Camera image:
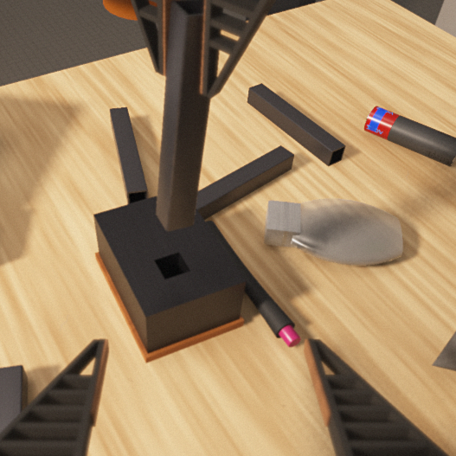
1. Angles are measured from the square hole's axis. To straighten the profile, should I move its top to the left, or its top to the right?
Top to the left
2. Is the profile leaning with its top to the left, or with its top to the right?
Top to the right
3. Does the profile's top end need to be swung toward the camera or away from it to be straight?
The top end needs to be swung toward the camera.
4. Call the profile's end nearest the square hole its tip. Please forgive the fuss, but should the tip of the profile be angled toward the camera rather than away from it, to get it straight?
No
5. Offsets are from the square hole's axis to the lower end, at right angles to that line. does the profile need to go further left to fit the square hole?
yes
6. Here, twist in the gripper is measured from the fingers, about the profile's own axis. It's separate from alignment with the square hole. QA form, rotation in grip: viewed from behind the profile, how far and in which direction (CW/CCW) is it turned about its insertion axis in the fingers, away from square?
26° CW
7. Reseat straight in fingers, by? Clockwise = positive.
-26°
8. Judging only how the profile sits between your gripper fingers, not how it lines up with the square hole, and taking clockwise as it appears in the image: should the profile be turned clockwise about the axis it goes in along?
No
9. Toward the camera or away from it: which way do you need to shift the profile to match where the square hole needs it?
Away
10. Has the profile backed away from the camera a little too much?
No
